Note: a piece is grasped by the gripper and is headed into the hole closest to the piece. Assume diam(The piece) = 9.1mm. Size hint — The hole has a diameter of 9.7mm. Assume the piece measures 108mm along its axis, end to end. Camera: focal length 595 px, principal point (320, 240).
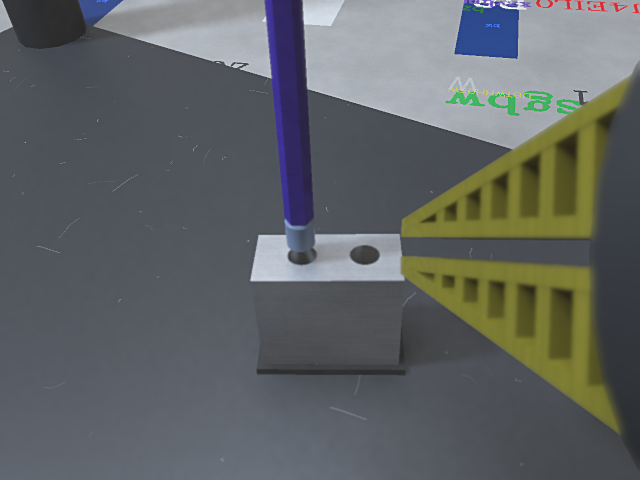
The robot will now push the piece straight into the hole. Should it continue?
Yes. It's lined up and straight, so push it straight in.
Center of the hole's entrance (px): (302, 255)
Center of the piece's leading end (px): (301, 244)
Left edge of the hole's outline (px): (287, 256)
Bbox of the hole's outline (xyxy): [287, 245, 317, 265]
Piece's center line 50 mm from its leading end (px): (290, 99)
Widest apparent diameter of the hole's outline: 30 px
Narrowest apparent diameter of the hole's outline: 20 px
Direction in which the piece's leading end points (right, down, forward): [0.04, 0.77, 0.64]
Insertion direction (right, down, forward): [0.04, 0.77, 0.64]
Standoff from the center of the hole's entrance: 4 mm
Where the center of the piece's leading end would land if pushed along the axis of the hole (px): (302, 255)
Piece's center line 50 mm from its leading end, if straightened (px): (289, 100)
